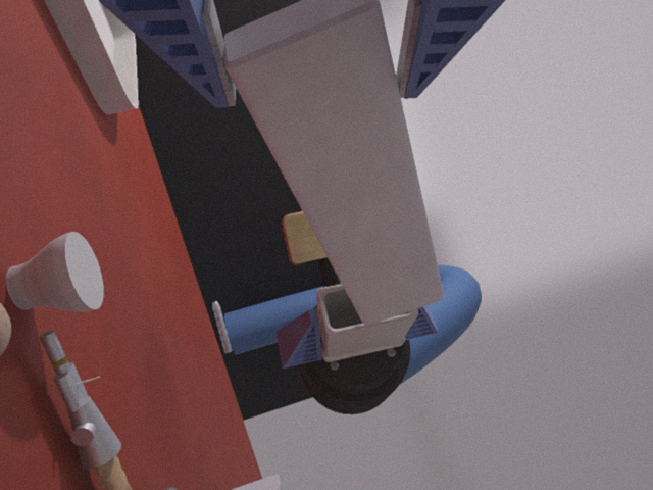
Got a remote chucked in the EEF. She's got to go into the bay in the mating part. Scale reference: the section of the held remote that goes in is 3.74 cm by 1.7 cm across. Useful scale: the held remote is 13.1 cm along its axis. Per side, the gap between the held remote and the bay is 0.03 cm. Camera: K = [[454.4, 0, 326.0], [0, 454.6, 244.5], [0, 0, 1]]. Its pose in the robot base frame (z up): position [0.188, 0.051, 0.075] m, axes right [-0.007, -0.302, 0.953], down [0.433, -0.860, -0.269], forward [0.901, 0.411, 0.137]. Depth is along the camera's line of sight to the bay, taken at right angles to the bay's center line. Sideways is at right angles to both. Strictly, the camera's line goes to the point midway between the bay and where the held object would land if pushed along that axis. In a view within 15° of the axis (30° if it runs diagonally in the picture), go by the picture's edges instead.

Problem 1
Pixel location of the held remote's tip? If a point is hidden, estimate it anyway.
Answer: (399,298)
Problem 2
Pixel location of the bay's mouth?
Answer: (367,302)
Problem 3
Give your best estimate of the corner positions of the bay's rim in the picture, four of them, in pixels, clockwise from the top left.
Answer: (322,293), (401,276), (412,311), (331,329)
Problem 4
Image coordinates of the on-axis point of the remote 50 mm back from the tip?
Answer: (373,230)
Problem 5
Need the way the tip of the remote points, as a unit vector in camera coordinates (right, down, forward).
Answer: [0.30, 0.58, 0.75]
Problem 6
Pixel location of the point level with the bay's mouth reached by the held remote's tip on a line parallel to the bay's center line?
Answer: (397,303)
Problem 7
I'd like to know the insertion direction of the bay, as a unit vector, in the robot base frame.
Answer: [1.00, 0.00, 0.00]
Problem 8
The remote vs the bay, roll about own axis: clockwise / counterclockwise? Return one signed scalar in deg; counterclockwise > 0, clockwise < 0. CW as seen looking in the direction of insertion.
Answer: 1
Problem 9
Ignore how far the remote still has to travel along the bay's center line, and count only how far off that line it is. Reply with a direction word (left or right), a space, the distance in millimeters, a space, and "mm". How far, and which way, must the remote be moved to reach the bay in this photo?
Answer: left 12.9 mm
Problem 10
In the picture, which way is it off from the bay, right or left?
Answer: right
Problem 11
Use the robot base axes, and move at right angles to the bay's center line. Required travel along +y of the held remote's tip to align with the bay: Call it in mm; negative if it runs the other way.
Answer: 4.5
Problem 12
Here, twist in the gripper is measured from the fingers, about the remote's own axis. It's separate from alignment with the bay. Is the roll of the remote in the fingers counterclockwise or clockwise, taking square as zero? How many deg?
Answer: Counterclockwise, 9°
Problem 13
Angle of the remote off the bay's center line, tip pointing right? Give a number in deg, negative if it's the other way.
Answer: 21
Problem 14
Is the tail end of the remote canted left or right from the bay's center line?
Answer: Left
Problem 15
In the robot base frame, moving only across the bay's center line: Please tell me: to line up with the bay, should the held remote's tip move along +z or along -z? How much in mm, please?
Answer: -z, 13.0 mm
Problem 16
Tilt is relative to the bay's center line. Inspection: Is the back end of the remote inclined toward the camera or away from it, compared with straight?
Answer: The back end is inclined 4° away from the camera.
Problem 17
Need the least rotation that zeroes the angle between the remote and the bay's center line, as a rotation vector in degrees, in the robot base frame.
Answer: [0, 14, 17]
